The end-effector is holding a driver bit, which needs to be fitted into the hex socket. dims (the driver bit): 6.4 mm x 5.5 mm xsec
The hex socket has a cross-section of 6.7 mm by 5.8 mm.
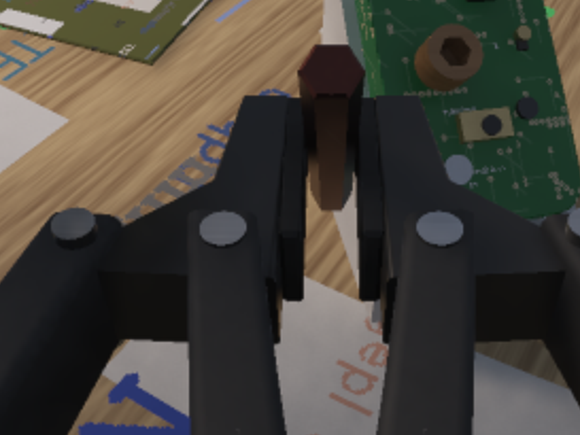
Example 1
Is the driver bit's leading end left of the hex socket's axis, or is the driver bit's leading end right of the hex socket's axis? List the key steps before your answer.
Tip at (331, 193), hex socket at (455, 51)
Gap along the axis ≈ 16.3 mm
Pushed straight in, it lands at (313, 207)
Its miss has a component of 145.9 px left
Scale that way ≈ 5.27 px/mm
Offset = 145.9 / 5.27 = 27.7 mm
Final answer: Left

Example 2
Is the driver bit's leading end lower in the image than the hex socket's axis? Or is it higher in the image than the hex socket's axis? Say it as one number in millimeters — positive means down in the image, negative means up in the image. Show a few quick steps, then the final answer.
Tip at (331, 193), hex socket at (455, 51)
Gap along the axis ≈ 16.3 mm
Pushed straight in, it lands at (313, 207)
Its miss has a component of 162.8 px down in the image
Scale that way ≈ 5.3 px/mm
Offset = 162.8 / 5.3 = 30.7 mm
Final answer: 30.7

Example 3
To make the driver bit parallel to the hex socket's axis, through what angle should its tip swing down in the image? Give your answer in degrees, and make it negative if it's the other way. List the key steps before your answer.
Tip at (331, 193)
50 mm back along its center line: (331, 79)
If it were straight, that would be at (432, 117)
The difference has a component of 35.7 px up in the image
At about 10.08 px/mm, that's 35.7 / 10.08 = 3.5 mm
Its tail end leans asin(3.5 / 50) = 4° that way, so its tip points down in the image
Final answer: -4

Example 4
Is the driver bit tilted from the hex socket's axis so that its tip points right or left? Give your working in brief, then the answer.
Tip at (331, 193)
50 mm back along its center line: (331, 79)
If it were straight, that would be at (432, 117)
The difference has a component of 97.6 px left
At about 10.14 px/mm, that's 97.6 / 10.14 = 9.6 mm
Its tail end leans asin(9.6 / 50) = 11° that way, so its tip points right
Final answer: Right

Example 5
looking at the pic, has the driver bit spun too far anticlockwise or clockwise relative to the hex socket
clockwise

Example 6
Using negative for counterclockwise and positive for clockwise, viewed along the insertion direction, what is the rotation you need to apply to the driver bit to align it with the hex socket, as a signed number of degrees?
-9°

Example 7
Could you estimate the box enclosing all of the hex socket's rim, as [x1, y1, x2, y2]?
[440, 36, 470, 66]

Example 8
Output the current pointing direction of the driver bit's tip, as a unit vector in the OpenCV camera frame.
[0.00, 0.37, 0.93]

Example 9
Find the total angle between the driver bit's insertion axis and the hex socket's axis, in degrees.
12°
